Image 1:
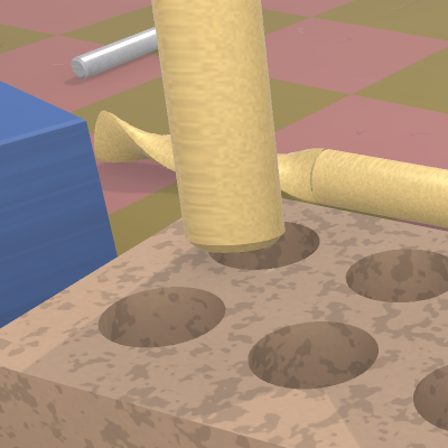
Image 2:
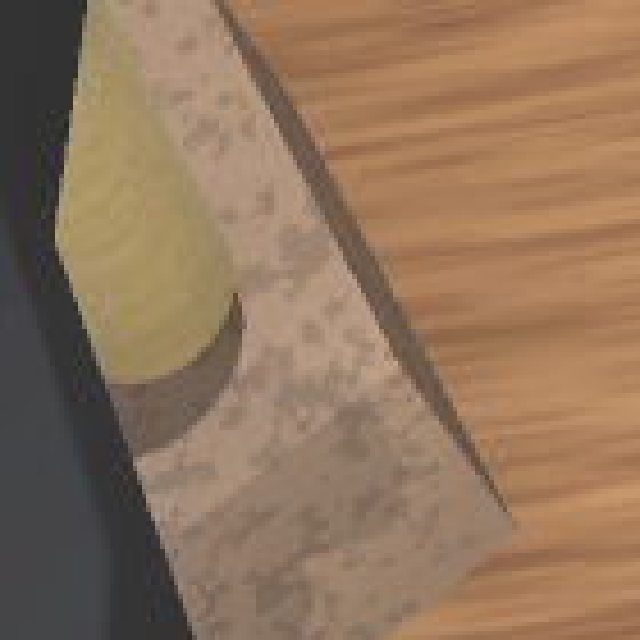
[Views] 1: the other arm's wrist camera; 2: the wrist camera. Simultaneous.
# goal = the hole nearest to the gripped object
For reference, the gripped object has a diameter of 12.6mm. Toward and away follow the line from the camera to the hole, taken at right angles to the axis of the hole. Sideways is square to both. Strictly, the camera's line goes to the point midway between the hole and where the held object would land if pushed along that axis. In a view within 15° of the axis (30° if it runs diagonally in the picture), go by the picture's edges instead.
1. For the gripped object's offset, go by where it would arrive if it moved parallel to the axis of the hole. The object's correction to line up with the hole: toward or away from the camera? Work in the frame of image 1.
Away
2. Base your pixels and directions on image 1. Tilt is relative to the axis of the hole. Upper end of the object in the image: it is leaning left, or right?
right
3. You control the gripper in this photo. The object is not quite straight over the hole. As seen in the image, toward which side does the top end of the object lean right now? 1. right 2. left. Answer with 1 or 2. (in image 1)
1
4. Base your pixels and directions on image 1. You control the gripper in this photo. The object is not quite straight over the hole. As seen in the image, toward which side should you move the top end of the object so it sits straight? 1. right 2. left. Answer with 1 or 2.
2
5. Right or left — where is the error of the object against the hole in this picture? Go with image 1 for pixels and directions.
Left
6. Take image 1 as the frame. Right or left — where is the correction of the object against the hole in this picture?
Right
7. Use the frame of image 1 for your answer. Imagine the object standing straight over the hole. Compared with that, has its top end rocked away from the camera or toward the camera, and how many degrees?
Away from the camera, 12 degrees.
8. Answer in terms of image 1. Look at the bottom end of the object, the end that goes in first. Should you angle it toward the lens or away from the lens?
away
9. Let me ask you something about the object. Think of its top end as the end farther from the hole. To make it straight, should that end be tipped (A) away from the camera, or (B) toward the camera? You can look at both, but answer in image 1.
B
